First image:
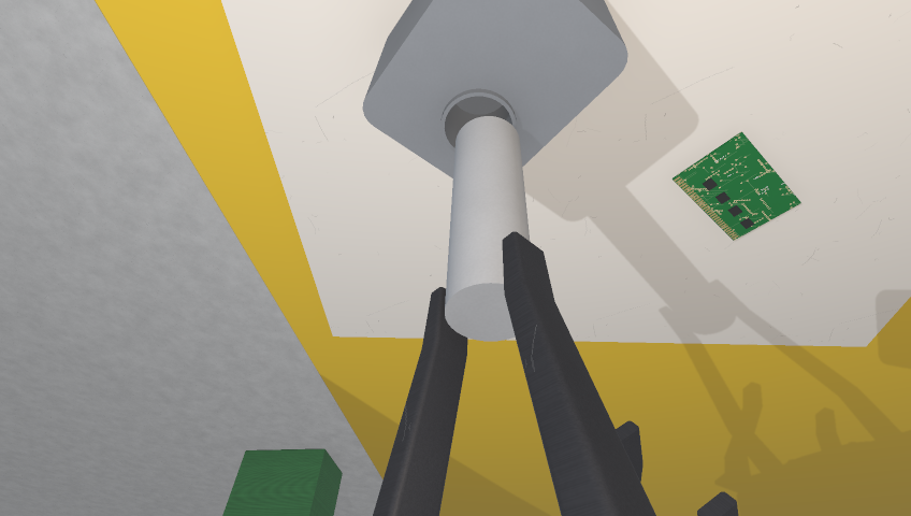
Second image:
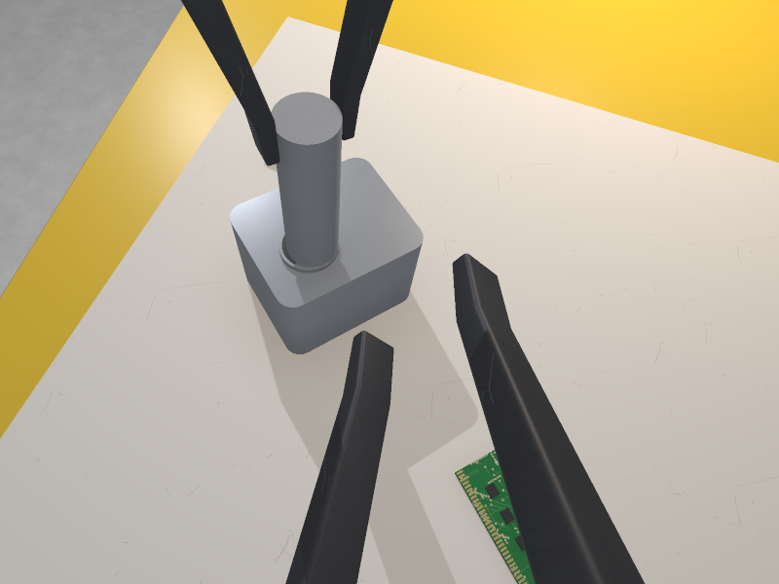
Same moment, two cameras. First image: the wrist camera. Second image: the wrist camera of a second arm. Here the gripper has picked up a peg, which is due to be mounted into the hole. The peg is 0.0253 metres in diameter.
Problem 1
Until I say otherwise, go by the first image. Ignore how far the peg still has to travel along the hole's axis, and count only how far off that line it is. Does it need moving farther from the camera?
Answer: No.
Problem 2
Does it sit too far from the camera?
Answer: Yes.
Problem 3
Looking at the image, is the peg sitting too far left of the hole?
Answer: No
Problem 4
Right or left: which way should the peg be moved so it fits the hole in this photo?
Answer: left
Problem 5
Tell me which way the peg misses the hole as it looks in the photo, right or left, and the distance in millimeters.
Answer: Right, 3.8 millimeters
